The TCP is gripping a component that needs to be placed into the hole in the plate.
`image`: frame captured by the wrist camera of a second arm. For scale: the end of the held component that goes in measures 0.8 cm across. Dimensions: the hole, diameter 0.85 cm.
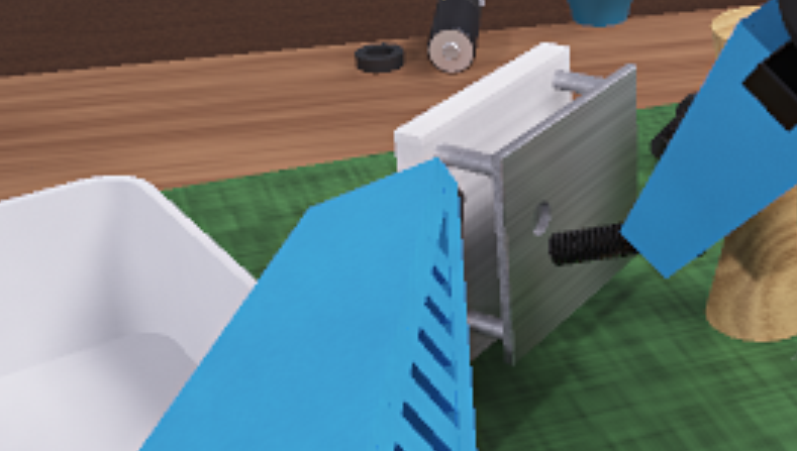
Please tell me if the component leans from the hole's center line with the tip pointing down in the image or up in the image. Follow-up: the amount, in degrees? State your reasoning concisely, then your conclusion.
Tip at (555, 249)
10 mm back along its center line: (594, 244)
If it were straight, that would be at (592, 259)
The difference has a component of 15.1 px up in the image
At about 4.36 px/mm, that's 15.1 / 4.36 = 3.5 mm
Its back end leans asin(3.5 / 10) = 20° that way, so its tip points down in the image
Answer: down, 20°
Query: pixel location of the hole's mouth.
(541, 218)
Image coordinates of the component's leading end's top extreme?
(554, 233)
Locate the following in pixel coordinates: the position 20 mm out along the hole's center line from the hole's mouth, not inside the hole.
(615, 236)
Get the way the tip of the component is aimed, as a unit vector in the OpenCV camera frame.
[-0.91, 0.09, 0.41]
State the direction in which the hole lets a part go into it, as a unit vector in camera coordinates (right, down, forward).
[-0.87, -0.26, 0.41]
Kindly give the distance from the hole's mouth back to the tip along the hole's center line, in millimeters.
6.7 mm
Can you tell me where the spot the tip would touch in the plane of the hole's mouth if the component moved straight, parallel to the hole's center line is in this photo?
(530, 243)
